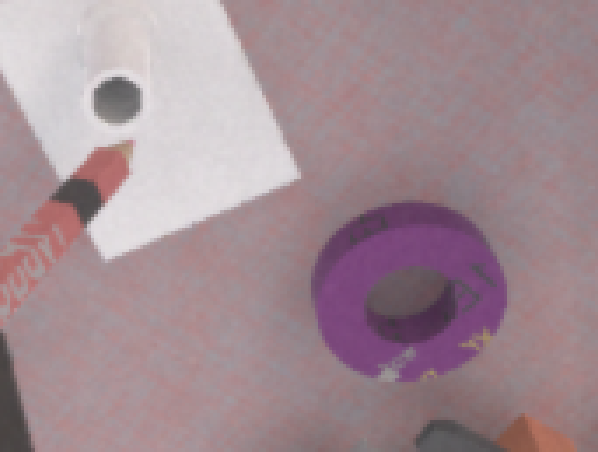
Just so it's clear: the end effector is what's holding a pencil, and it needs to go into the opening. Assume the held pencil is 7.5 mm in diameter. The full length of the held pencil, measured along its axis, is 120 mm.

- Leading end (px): [132, 141]
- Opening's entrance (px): [117, 101]
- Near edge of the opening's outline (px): [116, 77]
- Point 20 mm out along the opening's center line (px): [116, 146]
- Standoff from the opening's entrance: 21.7 mm
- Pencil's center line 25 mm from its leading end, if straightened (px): [133, 206]
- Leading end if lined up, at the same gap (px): [116, 149]
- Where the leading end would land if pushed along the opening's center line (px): [131, 93]
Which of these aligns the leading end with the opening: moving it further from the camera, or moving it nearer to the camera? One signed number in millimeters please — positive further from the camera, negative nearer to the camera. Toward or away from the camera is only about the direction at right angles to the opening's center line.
1.4
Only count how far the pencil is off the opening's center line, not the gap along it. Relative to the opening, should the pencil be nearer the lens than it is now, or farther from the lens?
Farther
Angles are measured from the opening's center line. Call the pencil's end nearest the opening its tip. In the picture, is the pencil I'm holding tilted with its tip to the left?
No
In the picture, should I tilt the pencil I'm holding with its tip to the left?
Yes
